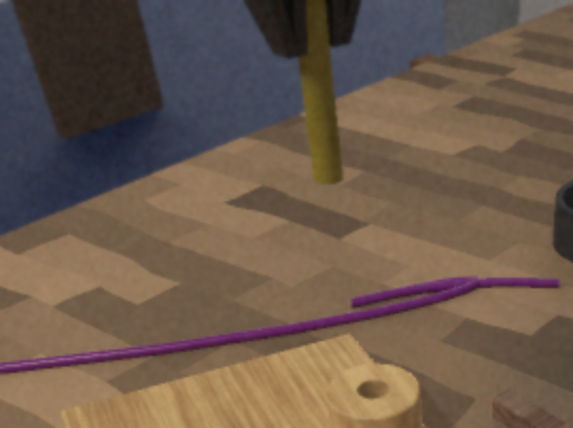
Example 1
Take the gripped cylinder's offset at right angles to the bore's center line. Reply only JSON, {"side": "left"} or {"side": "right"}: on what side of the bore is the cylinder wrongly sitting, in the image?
{"side": "left"}

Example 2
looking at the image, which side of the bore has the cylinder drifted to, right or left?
left

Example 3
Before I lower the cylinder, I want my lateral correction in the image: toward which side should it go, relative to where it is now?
The right.
